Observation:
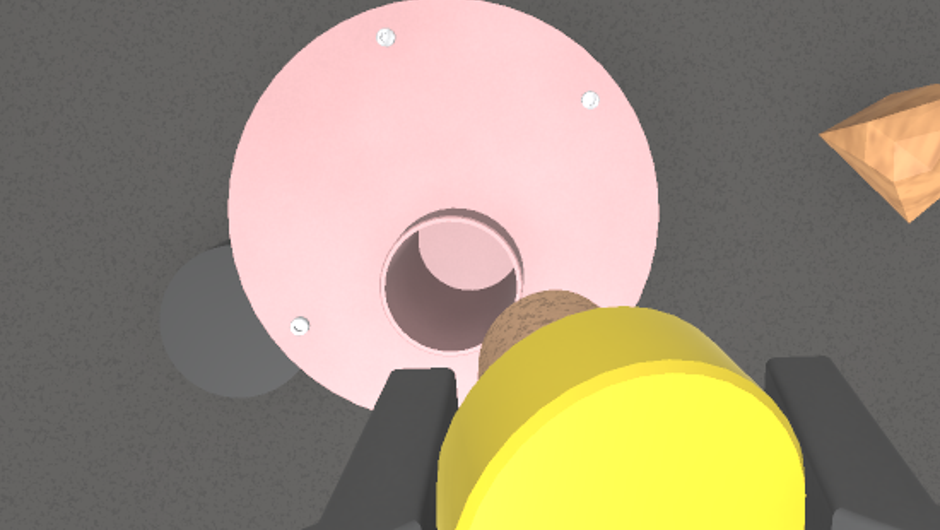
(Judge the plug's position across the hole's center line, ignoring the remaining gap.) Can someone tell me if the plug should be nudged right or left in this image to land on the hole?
It should be nudged left.
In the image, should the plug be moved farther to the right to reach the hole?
No
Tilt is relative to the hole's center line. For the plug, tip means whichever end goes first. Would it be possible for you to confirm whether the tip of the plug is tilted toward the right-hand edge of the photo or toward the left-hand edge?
It is tilted toward the left-hand edge.
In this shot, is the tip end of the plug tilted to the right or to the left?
It's tilted to the left.
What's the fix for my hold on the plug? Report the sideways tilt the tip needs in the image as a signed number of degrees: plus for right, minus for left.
15°
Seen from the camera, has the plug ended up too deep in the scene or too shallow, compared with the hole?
Too shallow
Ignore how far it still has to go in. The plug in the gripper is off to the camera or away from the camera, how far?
To the camera, 7.6 mm.
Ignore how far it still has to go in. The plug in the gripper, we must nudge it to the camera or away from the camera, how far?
Away from the camera, 7.6 mm.
